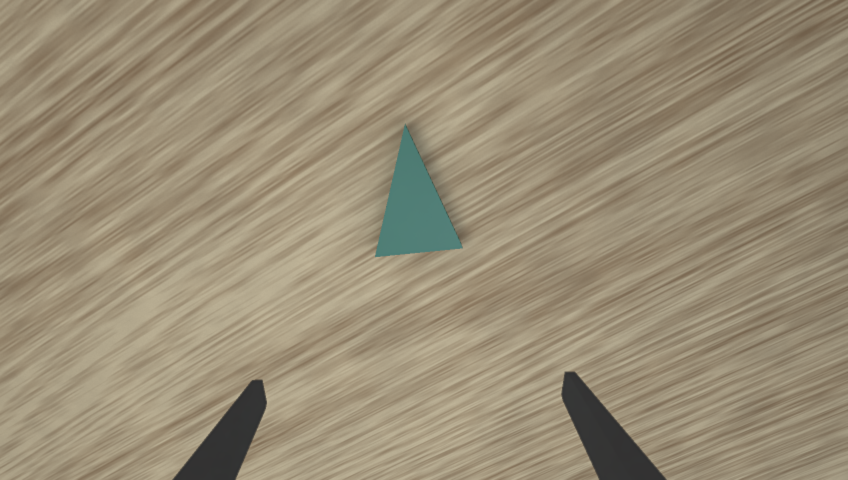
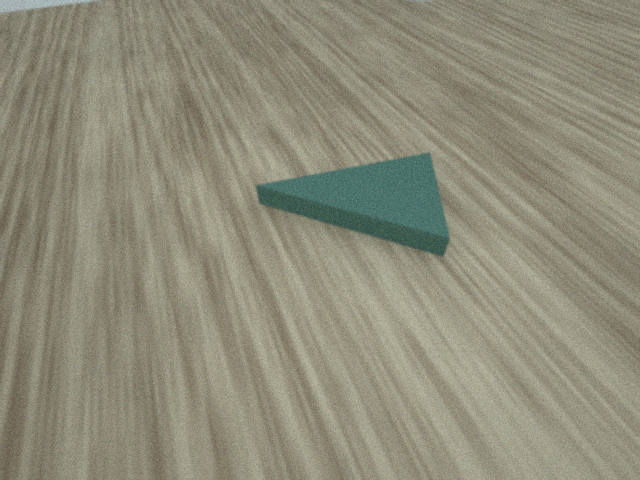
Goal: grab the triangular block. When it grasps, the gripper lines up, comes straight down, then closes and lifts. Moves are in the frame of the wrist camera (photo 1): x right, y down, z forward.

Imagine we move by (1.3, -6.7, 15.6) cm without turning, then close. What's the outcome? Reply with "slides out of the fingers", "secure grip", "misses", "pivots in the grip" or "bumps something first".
secure grip

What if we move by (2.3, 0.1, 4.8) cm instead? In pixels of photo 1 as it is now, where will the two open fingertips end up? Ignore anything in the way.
(365, 348) and (576, 343)

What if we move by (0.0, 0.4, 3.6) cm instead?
(303, 364) and (530, 359)

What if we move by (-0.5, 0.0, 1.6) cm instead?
(270, 372) and (532, 365)

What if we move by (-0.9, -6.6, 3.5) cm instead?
(279, 188) and (509, 185)
